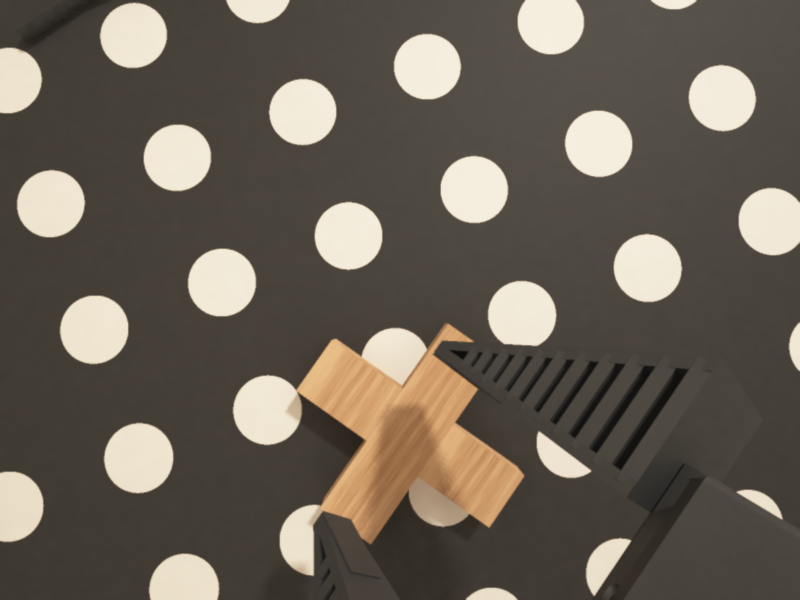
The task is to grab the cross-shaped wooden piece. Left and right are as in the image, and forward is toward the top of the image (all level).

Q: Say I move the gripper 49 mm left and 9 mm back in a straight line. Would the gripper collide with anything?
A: No
